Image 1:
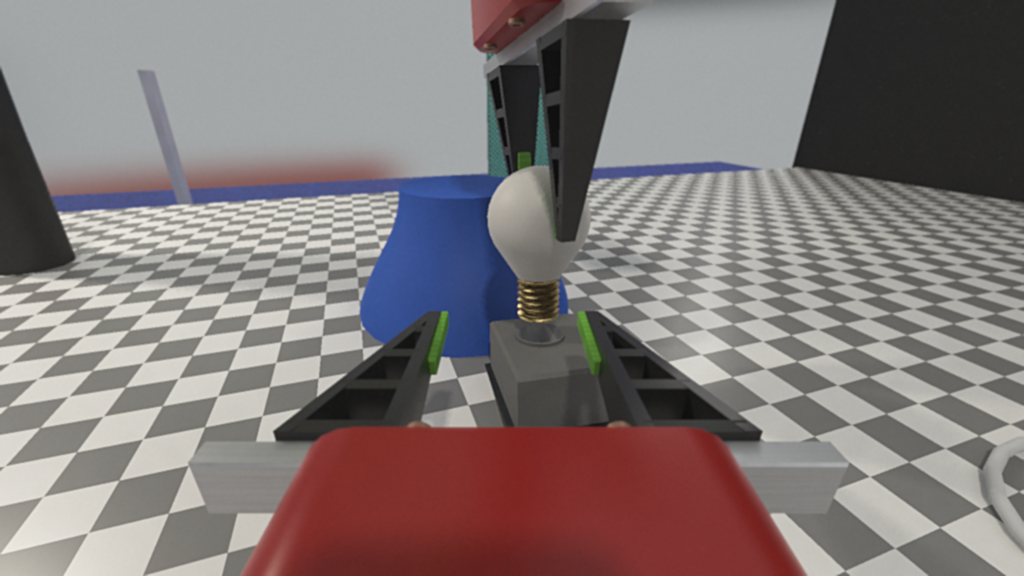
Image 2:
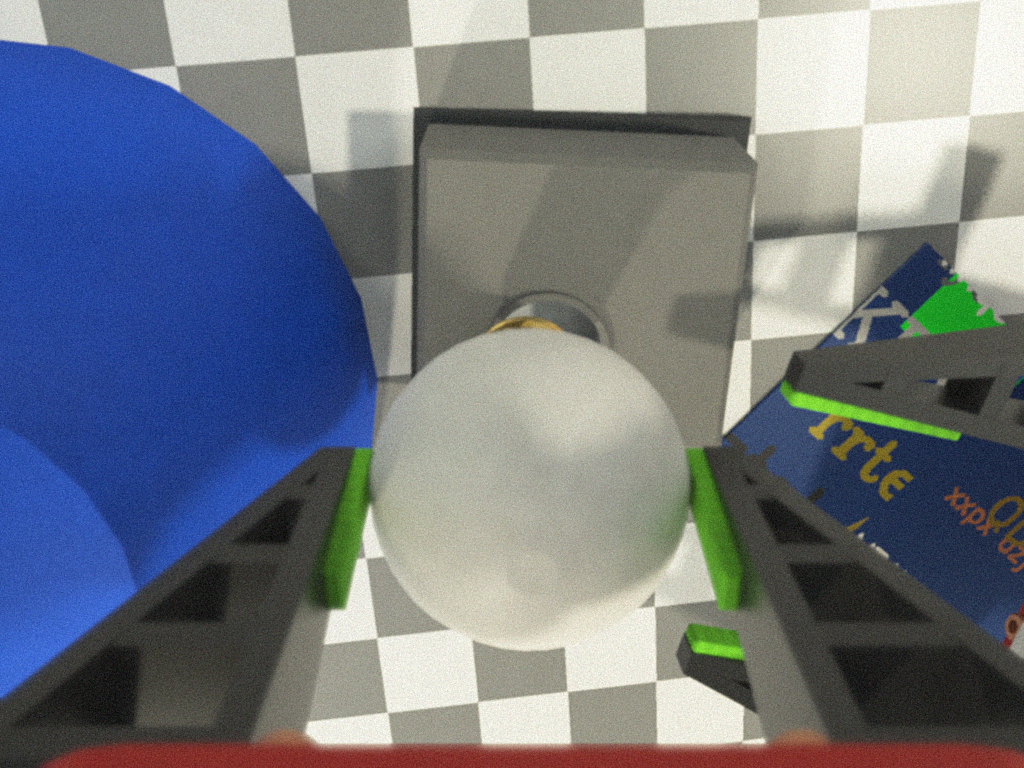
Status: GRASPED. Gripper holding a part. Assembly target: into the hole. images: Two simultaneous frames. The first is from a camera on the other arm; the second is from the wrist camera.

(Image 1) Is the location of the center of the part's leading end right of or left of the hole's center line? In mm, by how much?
Left, 0.7 mm

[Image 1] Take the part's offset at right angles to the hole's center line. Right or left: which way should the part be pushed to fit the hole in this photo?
It should be pushed to the right.

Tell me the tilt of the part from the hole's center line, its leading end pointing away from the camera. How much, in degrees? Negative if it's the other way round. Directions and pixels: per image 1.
0

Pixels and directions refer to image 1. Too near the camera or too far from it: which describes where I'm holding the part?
Too far from it.
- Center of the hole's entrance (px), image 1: [539, 333]
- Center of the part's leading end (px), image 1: [538, 315]
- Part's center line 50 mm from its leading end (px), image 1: [539, 190]
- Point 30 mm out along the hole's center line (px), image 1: [540, 261]
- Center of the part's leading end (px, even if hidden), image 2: [525, 364]
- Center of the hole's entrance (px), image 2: [547, 353]
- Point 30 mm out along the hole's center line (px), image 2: [553, 435]
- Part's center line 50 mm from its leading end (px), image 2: [530, 532]
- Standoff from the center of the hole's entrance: 6.2 mm
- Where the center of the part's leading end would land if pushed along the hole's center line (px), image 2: [525, 350]
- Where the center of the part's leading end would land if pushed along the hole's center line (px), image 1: [538, 329]
